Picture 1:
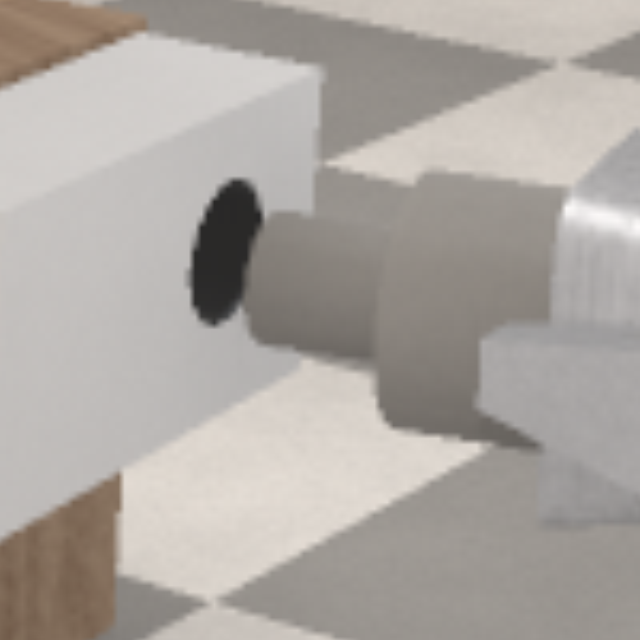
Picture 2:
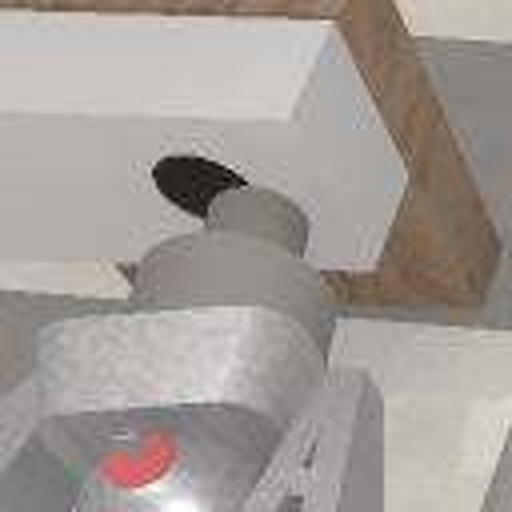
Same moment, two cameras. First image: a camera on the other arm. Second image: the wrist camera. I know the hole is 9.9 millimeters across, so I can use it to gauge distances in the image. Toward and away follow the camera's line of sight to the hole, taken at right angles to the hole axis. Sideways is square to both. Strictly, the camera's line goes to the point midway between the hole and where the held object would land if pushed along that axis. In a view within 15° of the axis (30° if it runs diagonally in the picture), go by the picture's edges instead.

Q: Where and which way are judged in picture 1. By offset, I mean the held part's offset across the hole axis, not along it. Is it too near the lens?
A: No

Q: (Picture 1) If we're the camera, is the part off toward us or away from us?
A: away from us

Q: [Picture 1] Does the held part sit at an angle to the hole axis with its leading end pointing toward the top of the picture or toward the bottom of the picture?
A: Down

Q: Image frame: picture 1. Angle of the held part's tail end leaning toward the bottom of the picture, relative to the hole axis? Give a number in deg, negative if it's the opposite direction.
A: -4

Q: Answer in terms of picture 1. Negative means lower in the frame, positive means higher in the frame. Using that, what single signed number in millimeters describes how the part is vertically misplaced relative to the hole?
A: -1.1 mm

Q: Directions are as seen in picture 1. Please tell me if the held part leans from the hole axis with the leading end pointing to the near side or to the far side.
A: Near side

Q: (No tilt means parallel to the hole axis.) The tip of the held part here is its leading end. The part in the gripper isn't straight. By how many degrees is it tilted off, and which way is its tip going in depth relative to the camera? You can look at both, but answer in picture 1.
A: 8°, tip toward the camera
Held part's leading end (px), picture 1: (266, 276)
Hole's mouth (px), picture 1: (226, 252)
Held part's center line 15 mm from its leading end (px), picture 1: (471, 307)
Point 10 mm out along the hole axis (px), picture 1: (355, 281)
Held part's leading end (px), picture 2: (261, 217)
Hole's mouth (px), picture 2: (207, 191)
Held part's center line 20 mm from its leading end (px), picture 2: (221, 364)
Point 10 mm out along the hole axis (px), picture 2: (172, 263)
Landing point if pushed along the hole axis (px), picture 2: (263, 211)
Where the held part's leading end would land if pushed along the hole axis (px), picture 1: (255, 274)
